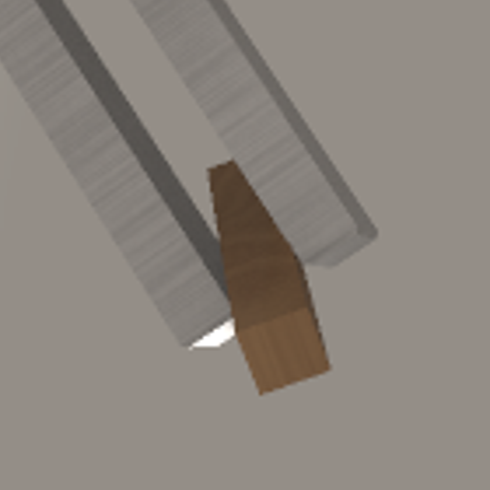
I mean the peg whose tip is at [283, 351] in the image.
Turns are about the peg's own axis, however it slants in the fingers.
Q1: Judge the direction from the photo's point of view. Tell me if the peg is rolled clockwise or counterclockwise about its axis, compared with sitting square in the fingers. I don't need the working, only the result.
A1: clockwise

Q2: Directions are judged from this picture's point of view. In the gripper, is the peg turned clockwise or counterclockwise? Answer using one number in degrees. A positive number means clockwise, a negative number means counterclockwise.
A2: +16.0

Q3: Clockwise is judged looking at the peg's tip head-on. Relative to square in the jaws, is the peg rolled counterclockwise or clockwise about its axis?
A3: clockwise

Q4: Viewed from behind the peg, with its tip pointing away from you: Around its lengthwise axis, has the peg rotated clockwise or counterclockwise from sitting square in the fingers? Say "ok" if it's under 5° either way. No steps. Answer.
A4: counterclockwise
